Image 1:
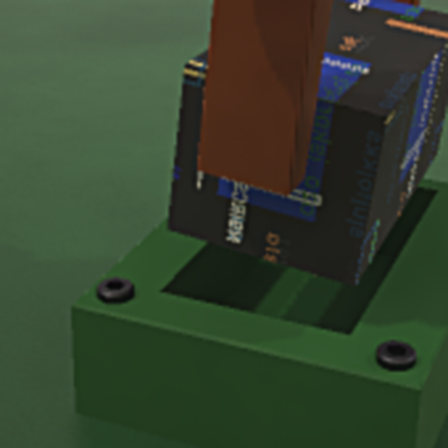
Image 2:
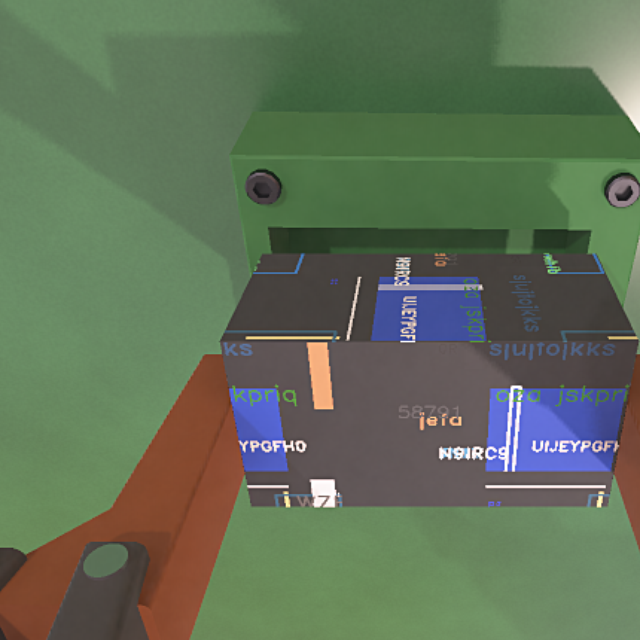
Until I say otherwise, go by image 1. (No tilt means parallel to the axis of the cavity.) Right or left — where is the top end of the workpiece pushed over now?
It is pushed over to the right.
